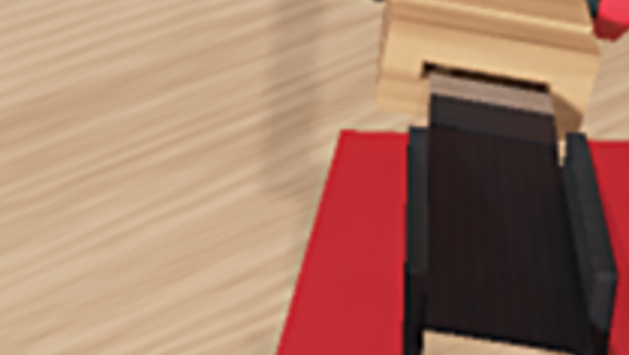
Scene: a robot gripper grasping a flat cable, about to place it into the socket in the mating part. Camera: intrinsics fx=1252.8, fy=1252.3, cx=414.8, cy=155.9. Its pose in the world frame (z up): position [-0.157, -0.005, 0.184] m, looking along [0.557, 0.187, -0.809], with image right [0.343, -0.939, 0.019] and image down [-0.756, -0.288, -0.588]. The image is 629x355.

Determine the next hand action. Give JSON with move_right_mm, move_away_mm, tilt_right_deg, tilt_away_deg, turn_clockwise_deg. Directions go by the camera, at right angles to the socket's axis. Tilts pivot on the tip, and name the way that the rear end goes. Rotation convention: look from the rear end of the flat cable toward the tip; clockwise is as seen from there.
{"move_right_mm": -0.3, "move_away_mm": 0.2, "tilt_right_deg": 0, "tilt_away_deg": 0, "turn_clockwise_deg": 0}
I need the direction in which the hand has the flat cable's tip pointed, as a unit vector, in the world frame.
[0.86, 0.29, -0.42]
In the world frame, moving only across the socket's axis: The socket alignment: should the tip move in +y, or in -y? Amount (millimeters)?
+y, 0.2 mm
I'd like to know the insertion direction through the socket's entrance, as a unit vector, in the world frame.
[0.86, 0.29, -0.42]
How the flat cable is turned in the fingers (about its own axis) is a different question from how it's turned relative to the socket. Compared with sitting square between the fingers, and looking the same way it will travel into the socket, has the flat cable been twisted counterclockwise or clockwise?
clockwise
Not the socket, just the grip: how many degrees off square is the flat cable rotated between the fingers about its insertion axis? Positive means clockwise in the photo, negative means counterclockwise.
8°
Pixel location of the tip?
(489, 89)
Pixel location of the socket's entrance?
(486, 82)
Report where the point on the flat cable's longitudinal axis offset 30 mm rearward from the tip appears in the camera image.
(503, 267)
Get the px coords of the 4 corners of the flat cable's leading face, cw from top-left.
(430, 73), (550, 95), (548, 104), (428, 83)
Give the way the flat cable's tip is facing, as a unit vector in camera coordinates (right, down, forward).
[0.02, -0.49, 0.87]
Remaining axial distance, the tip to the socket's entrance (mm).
1.8 mm
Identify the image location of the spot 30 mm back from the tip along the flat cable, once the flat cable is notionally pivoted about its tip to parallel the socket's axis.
(505, 267)
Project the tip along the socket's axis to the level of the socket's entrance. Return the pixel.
(488, 80)
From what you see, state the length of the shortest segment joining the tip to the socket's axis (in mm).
0.3 mm
